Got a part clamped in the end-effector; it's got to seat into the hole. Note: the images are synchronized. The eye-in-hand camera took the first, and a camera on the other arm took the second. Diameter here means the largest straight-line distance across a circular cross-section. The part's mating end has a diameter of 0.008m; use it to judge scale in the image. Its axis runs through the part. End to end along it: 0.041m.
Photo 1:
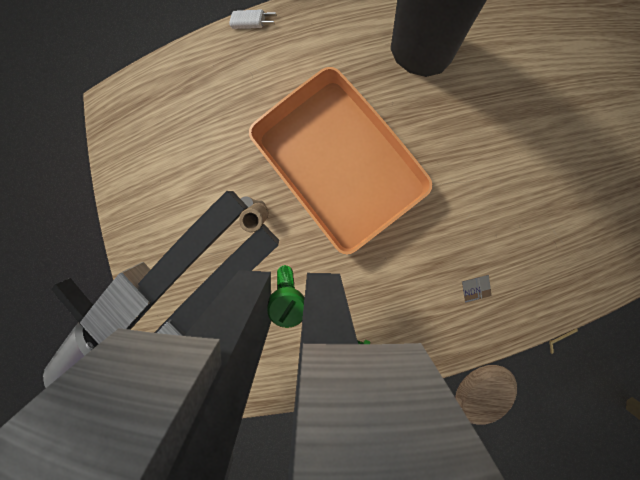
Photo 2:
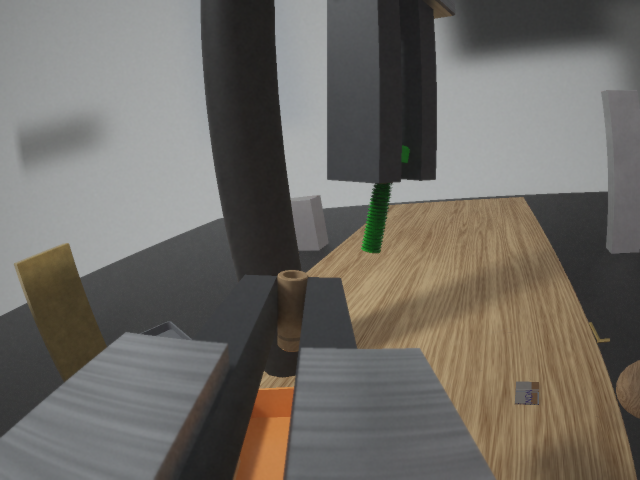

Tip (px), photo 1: (285, 272)
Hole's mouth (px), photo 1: (250, 220)
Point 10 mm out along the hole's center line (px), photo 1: (247, 223)
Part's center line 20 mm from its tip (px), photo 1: (285, 289)
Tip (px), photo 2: (370, 250)
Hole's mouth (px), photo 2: (293, 274)
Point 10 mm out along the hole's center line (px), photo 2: (293, 250)
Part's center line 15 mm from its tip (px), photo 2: (377, 212)
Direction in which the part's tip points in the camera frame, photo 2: [-0.15, 0.96, 0.23]
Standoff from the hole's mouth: 12.3 mm
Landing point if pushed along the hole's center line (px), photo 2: (367, 280)
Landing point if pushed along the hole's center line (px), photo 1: (286, 265)
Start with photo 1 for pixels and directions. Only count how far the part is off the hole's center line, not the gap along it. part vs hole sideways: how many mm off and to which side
17.8 mm, right
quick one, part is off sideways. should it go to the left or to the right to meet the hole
to the left
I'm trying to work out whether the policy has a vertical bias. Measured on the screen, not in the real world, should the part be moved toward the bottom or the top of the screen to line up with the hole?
Top
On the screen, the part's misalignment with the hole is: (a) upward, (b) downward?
(b) downward
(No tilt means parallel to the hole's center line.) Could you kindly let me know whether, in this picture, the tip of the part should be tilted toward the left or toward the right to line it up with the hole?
The tip should be tilted toward the right.
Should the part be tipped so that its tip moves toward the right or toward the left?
Its tip should move toward the right.
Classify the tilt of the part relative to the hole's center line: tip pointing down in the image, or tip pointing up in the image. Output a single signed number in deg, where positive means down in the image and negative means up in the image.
-4
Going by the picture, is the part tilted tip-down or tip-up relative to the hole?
tip-up
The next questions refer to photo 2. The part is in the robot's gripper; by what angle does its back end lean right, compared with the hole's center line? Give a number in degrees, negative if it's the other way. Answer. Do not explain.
6
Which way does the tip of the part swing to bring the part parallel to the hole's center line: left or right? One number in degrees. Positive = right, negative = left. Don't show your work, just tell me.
6
